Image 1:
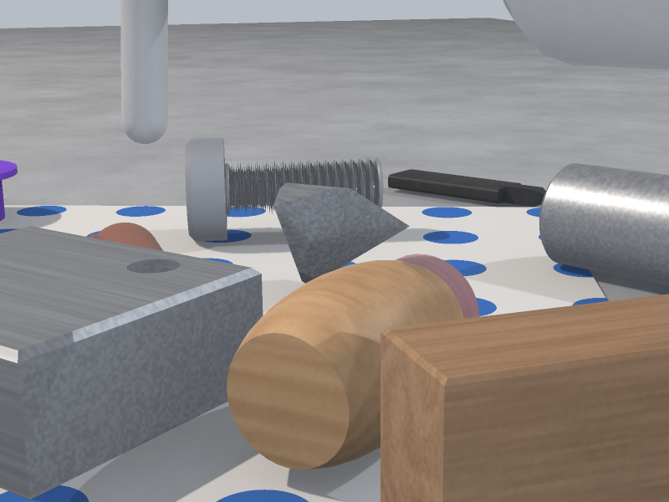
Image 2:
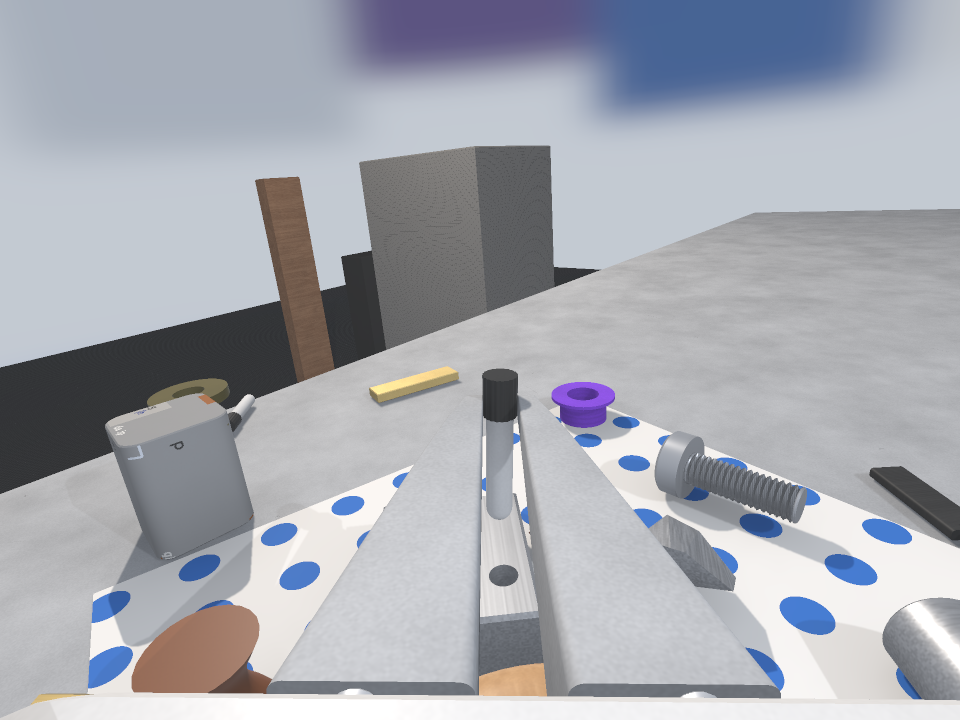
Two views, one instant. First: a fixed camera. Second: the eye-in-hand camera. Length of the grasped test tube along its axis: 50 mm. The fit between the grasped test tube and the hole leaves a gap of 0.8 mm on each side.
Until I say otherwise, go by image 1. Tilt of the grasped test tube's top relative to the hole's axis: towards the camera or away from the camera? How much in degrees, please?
away, 3°
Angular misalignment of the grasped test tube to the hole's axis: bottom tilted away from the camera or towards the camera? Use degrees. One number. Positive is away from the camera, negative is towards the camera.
-3
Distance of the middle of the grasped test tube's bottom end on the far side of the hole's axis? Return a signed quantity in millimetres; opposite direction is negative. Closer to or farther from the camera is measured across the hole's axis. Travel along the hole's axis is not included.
+0.4
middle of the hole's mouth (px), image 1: (153, 266)
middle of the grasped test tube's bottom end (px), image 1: (144, 143)
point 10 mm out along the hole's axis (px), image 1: (150, 214)
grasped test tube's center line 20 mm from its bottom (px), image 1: (144, 32)
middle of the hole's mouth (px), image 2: (503, 575)
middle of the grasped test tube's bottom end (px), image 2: (499, 516)
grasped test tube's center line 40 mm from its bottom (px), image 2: (499, 405)
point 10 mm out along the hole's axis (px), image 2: (501, 551)
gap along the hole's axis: 23.4 mm
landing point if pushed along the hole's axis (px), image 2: (503, 574)
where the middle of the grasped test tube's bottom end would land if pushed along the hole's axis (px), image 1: (151, 265)
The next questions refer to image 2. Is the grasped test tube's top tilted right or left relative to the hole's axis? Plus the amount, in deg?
right, 4°
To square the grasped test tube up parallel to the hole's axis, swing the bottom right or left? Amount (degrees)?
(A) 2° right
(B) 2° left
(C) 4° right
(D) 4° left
C
